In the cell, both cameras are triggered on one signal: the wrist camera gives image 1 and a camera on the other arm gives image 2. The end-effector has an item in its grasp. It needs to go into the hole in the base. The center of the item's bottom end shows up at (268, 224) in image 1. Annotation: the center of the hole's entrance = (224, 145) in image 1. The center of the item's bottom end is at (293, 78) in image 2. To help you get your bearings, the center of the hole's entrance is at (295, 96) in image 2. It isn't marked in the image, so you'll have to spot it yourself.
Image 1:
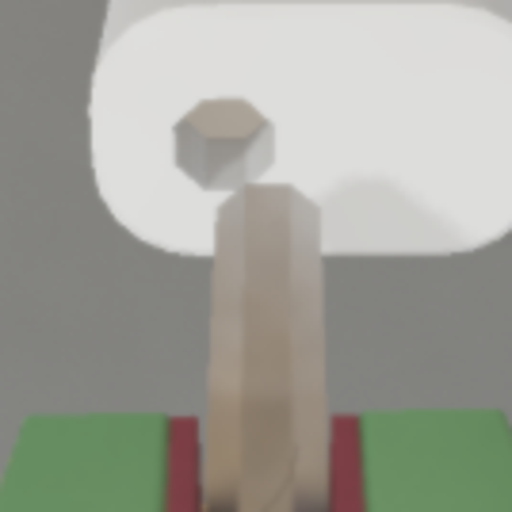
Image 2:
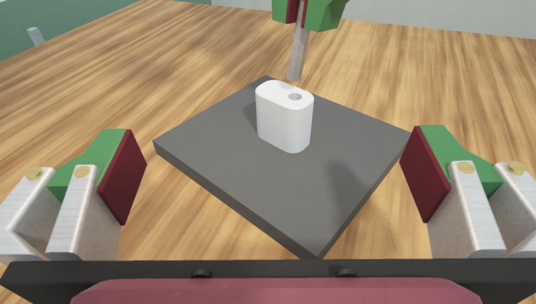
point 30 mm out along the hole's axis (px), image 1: (218, 327)
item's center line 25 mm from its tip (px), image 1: (266, 457)
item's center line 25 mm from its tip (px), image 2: (301, 34)
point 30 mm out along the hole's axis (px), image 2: (297, 47)
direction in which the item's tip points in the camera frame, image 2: [-0.13, 0.83, 0.54]
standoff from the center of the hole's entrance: 9.5 mm
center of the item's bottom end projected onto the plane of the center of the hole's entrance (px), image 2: (293, 93)
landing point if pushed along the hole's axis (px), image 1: (266, 173)
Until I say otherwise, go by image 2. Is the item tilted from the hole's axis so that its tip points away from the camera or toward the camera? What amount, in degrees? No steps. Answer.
toward, 9°
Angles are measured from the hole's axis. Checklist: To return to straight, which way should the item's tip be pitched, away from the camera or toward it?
The tip should be pitched 9° away from the camera.
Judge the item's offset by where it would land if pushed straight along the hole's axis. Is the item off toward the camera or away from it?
away
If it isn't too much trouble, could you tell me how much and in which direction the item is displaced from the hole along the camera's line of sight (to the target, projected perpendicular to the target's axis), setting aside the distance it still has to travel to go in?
4.0 mm away from the camera
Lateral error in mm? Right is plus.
-1.3 mm
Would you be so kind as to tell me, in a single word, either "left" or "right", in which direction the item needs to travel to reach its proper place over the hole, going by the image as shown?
right
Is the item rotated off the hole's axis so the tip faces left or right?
left
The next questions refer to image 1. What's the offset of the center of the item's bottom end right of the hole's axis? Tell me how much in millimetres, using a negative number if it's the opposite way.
3.4
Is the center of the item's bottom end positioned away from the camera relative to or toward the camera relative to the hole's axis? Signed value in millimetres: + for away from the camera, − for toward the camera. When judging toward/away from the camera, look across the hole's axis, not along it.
2.5
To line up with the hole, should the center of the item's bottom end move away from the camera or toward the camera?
toward
